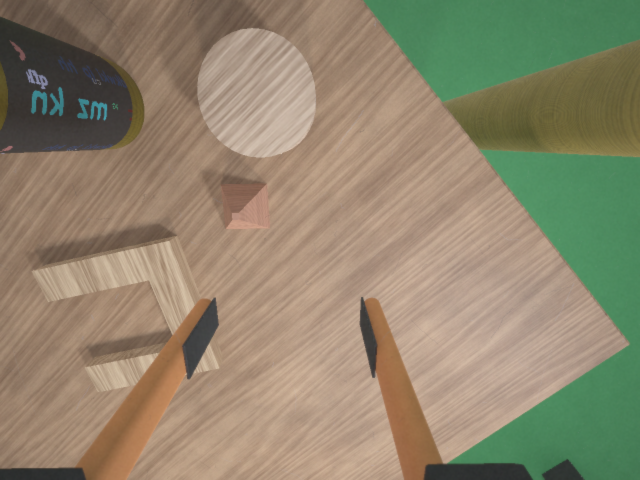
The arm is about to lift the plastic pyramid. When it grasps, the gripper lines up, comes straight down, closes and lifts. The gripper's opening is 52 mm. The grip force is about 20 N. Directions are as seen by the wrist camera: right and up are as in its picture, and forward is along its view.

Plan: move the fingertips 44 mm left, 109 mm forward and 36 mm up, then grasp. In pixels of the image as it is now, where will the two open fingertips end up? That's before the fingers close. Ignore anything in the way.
(206, 225) and (279, 225)

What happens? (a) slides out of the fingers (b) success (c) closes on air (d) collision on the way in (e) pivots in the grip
b
